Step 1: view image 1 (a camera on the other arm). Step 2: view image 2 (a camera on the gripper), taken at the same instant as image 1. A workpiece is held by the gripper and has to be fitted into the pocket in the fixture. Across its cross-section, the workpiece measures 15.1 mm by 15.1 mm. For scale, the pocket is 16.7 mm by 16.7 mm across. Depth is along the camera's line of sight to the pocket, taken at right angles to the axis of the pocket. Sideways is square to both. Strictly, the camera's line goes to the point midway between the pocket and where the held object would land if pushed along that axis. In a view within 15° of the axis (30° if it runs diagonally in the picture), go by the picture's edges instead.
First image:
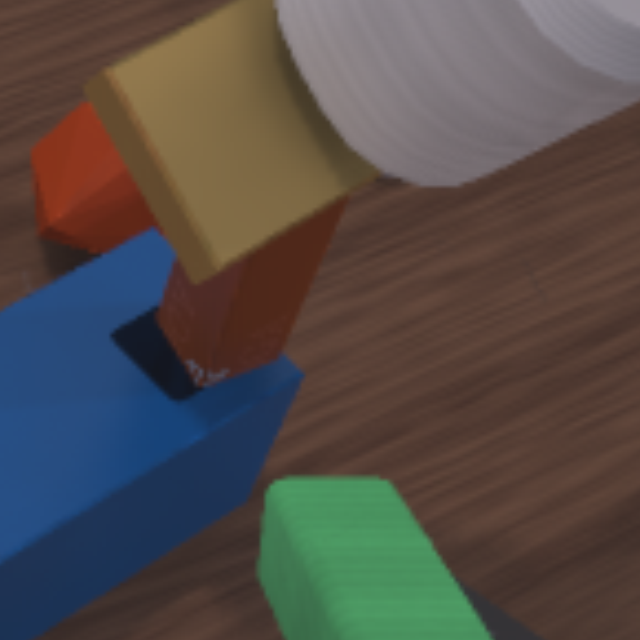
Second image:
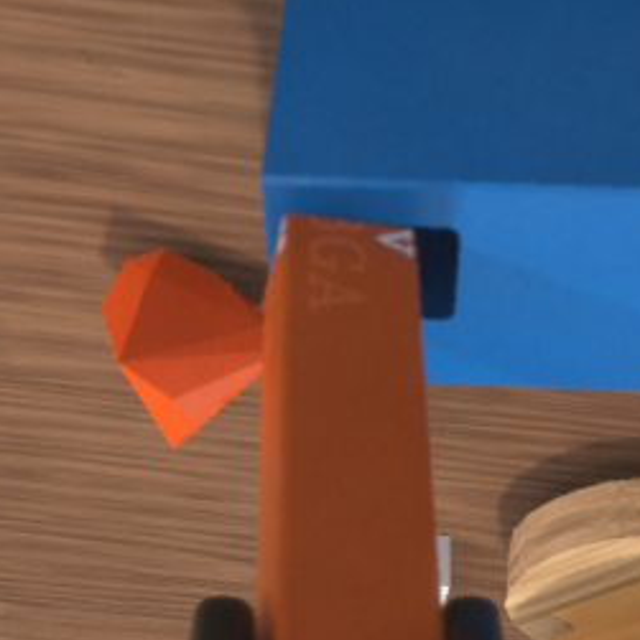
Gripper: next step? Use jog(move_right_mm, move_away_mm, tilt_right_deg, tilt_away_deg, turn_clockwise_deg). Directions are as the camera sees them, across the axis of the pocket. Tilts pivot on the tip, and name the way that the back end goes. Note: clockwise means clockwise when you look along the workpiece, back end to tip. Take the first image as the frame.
jog(-5.0, -3.4, 0, 5, -13)

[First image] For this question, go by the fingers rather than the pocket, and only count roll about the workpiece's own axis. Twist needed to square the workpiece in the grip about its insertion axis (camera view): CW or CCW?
CCW

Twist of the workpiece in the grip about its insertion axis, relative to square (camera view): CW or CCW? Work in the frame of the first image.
CW
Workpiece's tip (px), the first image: (216, 338)
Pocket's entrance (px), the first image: (179, 346)
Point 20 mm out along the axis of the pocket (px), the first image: (210, 263)
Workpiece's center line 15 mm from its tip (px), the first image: (238, 282)
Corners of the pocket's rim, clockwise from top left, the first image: (106, 334), (182, 290), (253, 359), (176, 405)
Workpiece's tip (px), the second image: (337, 264)
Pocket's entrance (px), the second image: (386, 273)
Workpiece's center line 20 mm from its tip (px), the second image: (340, 401)
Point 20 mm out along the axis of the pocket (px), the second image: (378, 413)
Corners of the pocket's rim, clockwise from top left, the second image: (312, 222), (461, 227), (454, 321), (317, 315)
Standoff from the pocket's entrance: 1.0 mm
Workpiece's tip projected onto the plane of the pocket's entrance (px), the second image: (338, 258)
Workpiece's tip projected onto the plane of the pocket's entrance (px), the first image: (215, 342)

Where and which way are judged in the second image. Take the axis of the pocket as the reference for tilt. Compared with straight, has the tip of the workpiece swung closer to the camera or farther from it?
farther

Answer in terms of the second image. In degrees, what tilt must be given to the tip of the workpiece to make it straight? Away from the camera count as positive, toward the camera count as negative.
-2.6°

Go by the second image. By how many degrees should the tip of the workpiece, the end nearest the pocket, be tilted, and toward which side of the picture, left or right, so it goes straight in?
4.5° to the right

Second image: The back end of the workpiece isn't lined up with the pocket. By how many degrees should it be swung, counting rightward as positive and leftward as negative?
-4.5°
